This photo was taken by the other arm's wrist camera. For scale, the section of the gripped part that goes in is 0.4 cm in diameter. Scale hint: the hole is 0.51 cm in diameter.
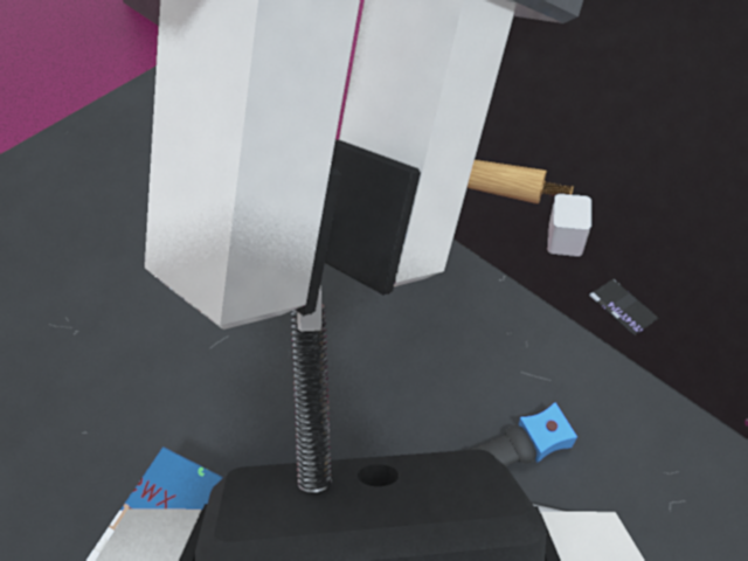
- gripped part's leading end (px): (314, 484)
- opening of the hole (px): (378, 475)
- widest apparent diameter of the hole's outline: 41 px
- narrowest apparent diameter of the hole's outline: 22 px
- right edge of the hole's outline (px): (398, 474)
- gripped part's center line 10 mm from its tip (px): (311, 404)
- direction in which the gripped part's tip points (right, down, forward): [0.01, 0.98, 0.19]
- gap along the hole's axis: 0.5 mm
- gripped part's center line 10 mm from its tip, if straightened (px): (312, 405)
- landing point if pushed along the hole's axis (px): (314, 488)
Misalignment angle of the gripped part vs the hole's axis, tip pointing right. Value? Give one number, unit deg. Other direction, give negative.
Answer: 0
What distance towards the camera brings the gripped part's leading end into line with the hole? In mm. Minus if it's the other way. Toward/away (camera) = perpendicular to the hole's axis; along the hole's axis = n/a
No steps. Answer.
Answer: -2.4
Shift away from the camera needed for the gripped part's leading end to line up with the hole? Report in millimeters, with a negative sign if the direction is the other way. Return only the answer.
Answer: 2.4
